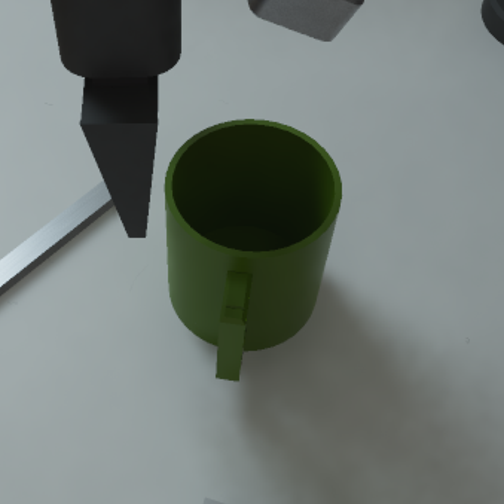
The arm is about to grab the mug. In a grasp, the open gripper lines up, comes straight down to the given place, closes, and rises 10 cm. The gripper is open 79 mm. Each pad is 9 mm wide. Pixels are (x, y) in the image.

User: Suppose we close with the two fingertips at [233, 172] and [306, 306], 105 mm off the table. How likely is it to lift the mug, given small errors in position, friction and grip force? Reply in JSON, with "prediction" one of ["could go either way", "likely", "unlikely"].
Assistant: {"prediction": "unlikely"}
